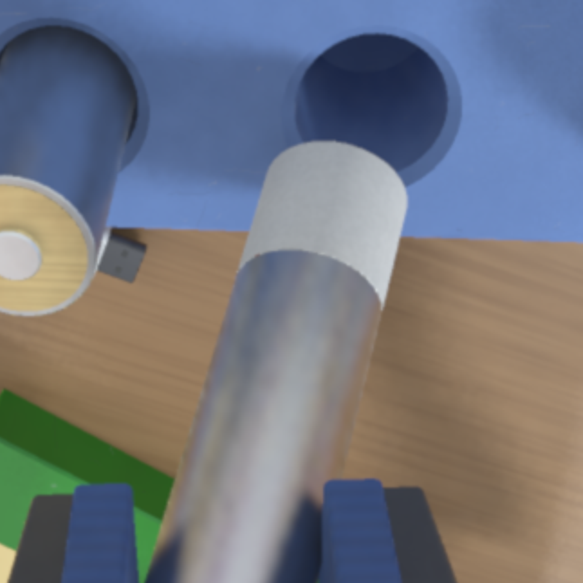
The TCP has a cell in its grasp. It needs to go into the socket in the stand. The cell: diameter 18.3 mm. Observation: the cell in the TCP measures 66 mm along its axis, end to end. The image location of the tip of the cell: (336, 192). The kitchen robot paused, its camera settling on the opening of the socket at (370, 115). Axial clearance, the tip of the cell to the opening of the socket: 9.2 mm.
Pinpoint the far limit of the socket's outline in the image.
(370, 184)

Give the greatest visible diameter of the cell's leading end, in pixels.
143 px

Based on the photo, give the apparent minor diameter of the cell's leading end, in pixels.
97 px

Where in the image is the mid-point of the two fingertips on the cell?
(228, 547)

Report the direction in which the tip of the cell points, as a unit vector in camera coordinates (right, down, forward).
[0.25, -0.89, 0.38]

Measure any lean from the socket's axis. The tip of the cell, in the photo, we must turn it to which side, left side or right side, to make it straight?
left

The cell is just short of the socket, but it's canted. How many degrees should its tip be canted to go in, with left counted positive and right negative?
+12.0°

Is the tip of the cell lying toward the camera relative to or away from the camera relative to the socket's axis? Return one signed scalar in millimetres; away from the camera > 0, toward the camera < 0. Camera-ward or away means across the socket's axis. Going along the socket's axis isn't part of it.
5

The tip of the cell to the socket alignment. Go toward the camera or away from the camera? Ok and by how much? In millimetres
toward, 5 mm

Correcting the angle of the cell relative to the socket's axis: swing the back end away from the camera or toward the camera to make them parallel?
toward

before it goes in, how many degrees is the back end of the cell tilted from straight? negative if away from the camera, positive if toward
-17.4°

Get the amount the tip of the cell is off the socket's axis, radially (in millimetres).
7 mm
